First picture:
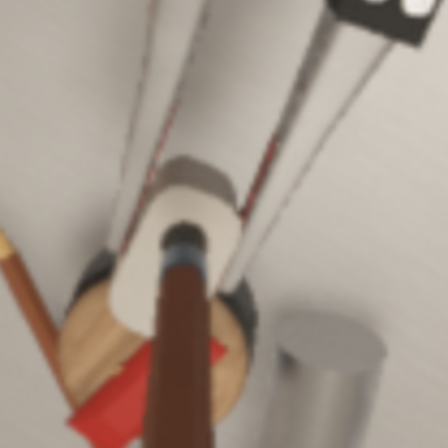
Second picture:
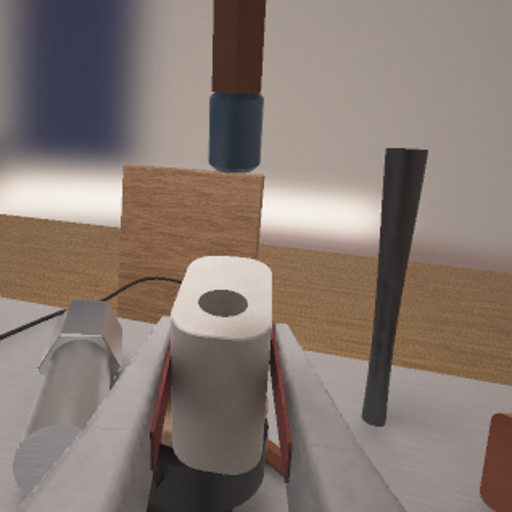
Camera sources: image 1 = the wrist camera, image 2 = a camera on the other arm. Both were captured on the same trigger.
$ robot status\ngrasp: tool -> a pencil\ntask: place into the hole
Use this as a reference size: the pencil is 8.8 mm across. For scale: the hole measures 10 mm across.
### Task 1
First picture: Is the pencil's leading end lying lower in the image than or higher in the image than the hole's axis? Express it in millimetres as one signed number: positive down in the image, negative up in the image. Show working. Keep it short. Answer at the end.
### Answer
Leading end at x=183, y=266, hole at x=184, y=244
Gap along the axis ≈ 29.0 mm
Pushed straight in, it lands at x=185, y=226
Its miss has a component of 18.0 px up in the image
Scale that way ≈ 4.8 px/mm
Offset = 18.0 / 4.8 = 3.8 mm
Answer: -3.8
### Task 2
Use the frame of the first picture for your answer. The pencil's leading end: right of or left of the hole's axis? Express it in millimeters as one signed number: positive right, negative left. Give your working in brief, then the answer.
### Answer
Leading end at x=183, y=266, hole at x=184, y=244
Gap along the axis ≈ 29.0 mm
Pushed straight in, it lands at x=185, y=226
Its miss has a component of 0.4 px right
Scale that way ≈ 4.96 px/mm
Offset = 0.4 / 4.96 = 0.1 mm
Answer: 0.1
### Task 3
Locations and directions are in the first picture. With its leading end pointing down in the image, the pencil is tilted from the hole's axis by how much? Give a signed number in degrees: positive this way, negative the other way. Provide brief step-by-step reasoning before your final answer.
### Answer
Leading end at x=183, y=266
50 mm back along its center line: x=180, y=366
If it were straight, that would be at x=180, y=366
The difference has a component of 0.0 px down in the image
At about 6.8 px/mm, that's 0.0 / 6.8 = 0.0 mm
Its tail end leans asin(0.0 / 50) = 0° that way
Answer: 0
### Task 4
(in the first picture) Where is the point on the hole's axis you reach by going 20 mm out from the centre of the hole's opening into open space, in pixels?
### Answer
x=183, y=272
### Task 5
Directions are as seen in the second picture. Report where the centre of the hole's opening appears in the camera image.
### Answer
x=223, y=302
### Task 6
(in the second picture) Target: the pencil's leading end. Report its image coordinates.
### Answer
x=234, y=168
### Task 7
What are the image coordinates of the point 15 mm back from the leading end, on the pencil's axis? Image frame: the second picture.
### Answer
x=237, y=77
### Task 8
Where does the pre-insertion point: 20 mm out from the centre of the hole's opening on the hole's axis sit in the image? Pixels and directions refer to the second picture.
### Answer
x=226, y=209
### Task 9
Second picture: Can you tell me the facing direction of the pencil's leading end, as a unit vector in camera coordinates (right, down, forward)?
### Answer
[0.00, 0.94, 0.34]
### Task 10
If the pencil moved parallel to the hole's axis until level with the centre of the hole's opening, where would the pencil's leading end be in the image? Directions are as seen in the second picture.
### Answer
x=228, y=312
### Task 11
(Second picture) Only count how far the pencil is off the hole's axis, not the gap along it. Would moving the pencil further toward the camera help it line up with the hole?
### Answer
No
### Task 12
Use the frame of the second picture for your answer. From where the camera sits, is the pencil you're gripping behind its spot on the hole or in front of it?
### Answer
In front
